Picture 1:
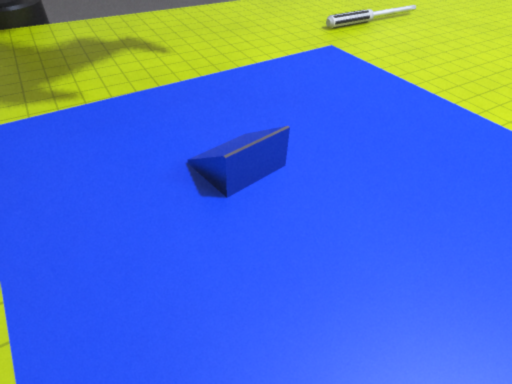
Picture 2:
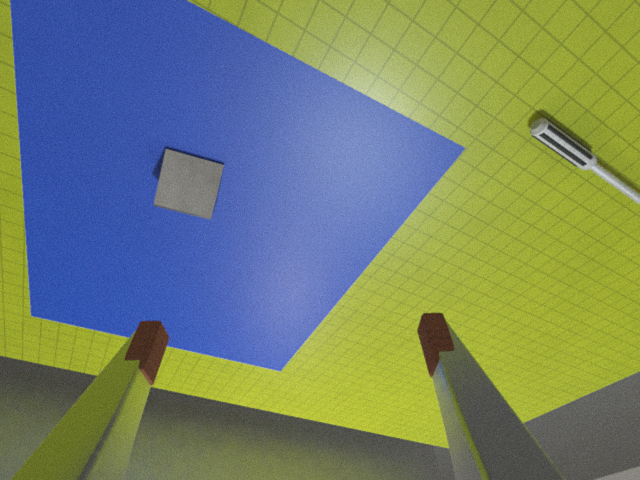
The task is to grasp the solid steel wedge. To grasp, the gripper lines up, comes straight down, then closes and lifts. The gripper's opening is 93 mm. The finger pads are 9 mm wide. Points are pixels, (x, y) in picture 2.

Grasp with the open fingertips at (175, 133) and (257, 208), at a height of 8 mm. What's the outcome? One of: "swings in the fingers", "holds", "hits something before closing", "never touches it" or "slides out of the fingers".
slides out of the fingers
